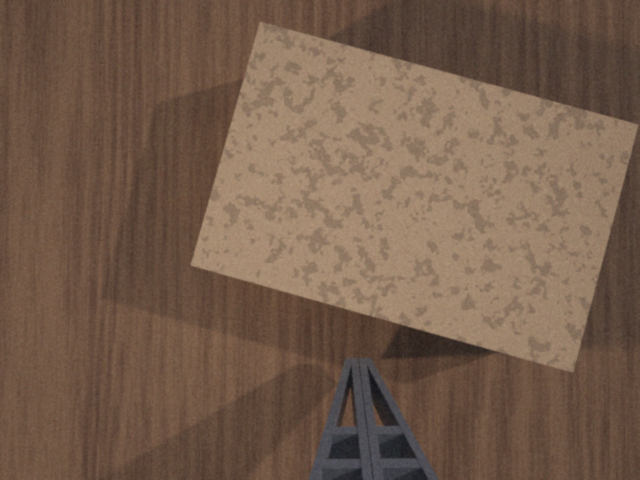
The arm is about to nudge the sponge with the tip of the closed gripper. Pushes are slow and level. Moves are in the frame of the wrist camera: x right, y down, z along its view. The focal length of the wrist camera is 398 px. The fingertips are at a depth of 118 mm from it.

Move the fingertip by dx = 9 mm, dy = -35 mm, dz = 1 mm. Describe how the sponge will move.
It slides along with almost no turn.

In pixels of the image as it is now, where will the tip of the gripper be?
[386, 251]

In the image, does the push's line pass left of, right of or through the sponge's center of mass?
Through it

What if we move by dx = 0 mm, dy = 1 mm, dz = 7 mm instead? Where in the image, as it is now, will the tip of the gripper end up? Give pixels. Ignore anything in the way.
[355, 365]

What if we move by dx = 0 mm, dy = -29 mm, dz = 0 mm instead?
[357, 270]
